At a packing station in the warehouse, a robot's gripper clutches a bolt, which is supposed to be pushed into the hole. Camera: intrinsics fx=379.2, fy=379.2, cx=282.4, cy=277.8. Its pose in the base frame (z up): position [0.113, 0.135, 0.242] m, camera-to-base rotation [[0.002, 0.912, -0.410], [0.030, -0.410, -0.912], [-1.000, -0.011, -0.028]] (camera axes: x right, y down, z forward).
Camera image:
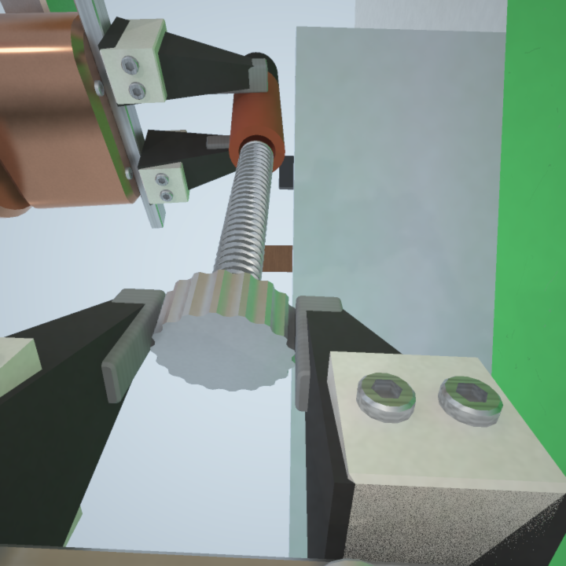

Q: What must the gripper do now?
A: Swing the bolt's tail end 5 deg right and 2 deg away from the camera, pivoting on its tip. Move the bolt 2 mm away from the camera. Then slide it straight in.
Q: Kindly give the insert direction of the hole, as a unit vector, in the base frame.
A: [-0.96, -0.29, 0.04]
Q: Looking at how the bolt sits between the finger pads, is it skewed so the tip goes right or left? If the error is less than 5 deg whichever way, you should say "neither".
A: neither
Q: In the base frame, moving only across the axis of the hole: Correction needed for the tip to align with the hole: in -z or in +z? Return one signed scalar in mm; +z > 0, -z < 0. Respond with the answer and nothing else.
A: 0
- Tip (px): [256, 156]
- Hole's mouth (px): [257, 152]
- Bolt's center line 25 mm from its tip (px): [249, 198]
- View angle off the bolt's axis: 29 deg
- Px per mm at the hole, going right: 2.8
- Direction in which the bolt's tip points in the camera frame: [0.04, -0.73, 0.69]
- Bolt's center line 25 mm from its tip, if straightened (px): [256, 201]
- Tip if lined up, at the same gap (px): [257, 161]
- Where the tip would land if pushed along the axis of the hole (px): [256, 146]
